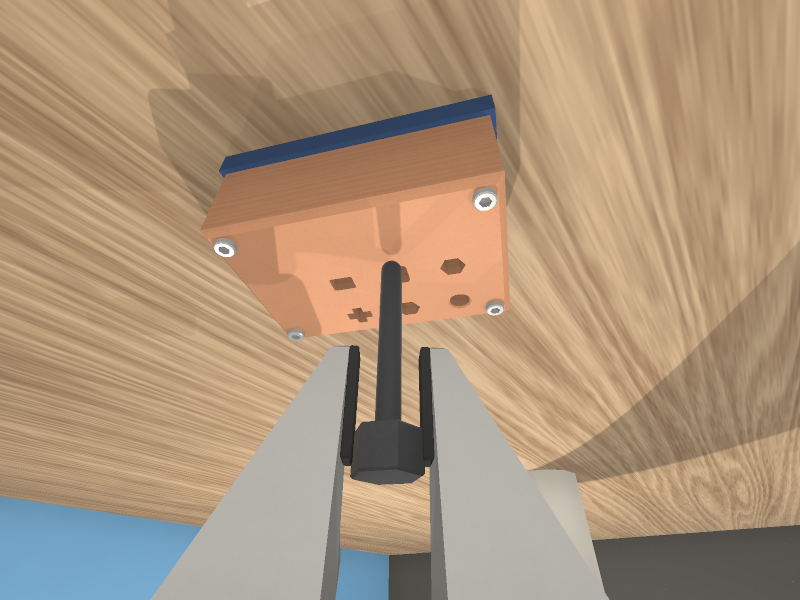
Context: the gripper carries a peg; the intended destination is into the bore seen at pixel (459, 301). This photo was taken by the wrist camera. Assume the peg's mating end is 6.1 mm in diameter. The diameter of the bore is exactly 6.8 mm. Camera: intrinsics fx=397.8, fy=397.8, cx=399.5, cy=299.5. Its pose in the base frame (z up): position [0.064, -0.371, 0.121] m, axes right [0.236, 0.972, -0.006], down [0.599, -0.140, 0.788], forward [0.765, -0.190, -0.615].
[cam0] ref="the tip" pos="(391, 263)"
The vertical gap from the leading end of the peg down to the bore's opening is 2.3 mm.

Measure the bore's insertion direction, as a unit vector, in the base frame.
[0.00, 0.00, -1.00]
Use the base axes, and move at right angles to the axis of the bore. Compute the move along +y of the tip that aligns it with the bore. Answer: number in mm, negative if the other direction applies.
17.2
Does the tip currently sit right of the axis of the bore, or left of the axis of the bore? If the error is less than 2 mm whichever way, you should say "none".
left
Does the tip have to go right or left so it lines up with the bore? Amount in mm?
20.9 mm right
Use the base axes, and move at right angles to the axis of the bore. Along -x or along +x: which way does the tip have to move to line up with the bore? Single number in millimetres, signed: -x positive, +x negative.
-26.0
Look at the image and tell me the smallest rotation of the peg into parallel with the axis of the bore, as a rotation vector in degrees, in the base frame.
[0, -2, 0]
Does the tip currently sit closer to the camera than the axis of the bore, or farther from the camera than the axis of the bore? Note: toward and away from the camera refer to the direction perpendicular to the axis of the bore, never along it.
closer
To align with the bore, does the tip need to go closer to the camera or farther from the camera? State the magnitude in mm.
23.2 mm farther
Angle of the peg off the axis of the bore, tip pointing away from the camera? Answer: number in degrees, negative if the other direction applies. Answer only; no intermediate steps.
-2
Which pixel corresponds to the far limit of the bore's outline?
(459, 307)
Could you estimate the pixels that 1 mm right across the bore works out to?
3.0
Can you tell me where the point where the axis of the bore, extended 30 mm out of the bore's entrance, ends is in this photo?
(468, 381)
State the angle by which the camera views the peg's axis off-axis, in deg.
49
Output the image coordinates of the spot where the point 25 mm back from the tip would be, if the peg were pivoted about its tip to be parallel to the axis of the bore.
(389, 334)
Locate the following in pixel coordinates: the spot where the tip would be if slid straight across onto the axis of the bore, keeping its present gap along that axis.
(460, 306)
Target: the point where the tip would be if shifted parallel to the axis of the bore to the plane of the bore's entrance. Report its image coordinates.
(391, 257)
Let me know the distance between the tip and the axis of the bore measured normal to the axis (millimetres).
31.2
